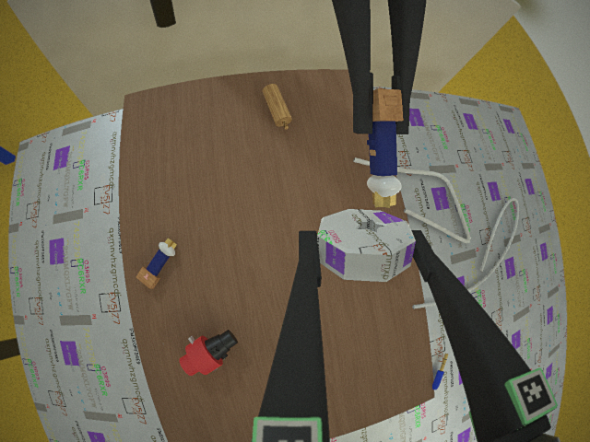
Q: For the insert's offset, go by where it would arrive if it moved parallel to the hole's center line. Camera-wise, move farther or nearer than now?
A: Nearer
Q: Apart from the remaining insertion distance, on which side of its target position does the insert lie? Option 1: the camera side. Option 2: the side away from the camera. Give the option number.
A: 2
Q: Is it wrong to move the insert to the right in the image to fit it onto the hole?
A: Yes
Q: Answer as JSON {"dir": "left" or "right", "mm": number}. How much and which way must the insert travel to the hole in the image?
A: {"dir": "left", "mm": 7.0}
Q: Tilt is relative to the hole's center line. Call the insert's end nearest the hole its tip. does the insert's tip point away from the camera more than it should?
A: no
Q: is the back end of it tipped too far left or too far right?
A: left
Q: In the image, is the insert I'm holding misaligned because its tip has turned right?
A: Yes
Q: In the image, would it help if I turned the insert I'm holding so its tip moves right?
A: No
